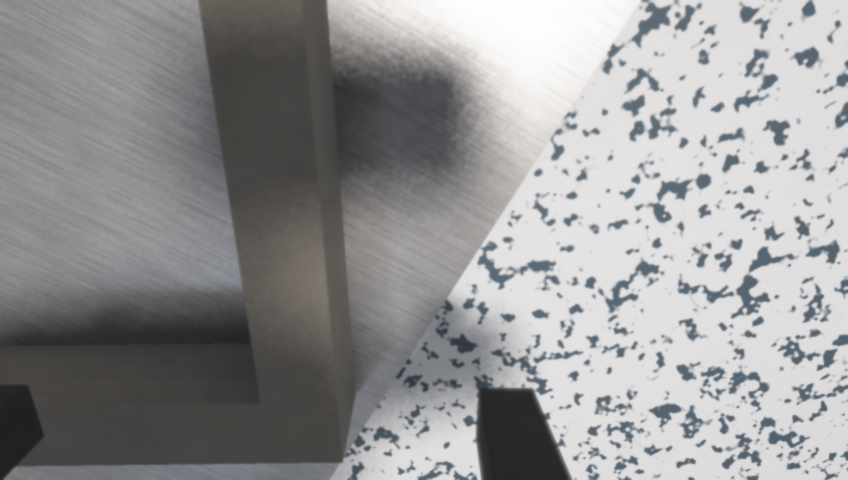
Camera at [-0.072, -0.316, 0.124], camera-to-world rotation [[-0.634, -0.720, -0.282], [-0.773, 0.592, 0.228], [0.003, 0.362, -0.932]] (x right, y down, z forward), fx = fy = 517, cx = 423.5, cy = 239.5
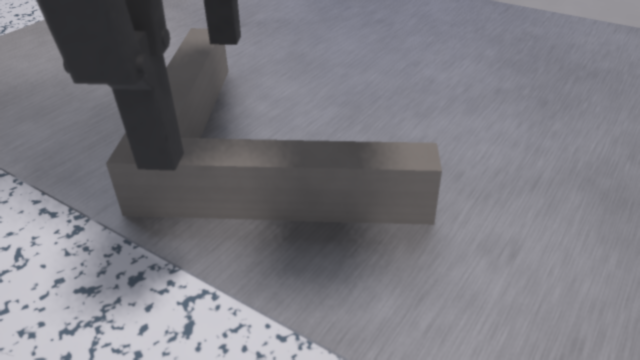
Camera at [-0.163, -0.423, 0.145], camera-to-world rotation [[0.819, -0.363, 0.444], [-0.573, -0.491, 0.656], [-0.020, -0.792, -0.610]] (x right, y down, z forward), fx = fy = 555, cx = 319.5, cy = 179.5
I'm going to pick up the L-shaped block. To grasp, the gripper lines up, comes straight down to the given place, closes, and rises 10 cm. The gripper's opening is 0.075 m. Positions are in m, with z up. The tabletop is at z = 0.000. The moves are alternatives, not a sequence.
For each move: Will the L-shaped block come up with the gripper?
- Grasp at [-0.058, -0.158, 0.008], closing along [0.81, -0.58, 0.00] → Yes.
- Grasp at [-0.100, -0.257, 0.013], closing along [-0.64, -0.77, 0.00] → Yes.
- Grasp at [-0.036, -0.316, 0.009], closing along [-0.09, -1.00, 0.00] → No.
